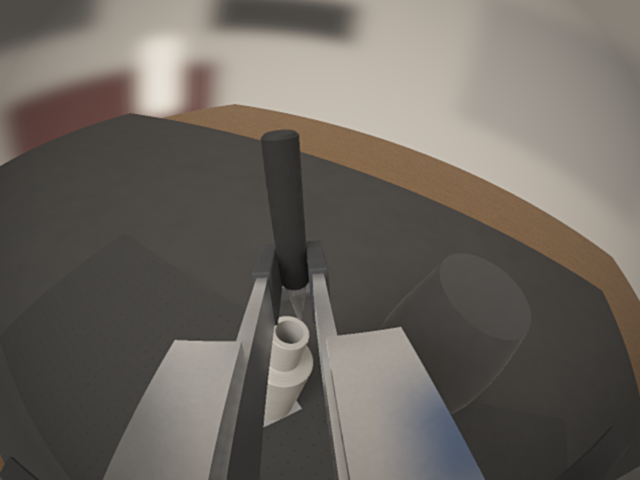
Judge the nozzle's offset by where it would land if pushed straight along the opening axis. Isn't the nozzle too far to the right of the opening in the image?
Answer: Yes

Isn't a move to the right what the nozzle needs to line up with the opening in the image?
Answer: No

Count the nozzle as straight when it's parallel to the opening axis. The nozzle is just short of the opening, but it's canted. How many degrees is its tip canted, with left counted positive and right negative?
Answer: -15°

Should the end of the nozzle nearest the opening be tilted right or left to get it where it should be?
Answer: left

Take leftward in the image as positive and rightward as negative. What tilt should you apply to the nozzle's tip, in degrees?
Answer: 15°

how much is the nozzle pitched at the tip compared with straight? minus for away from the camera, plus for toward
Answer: -4°
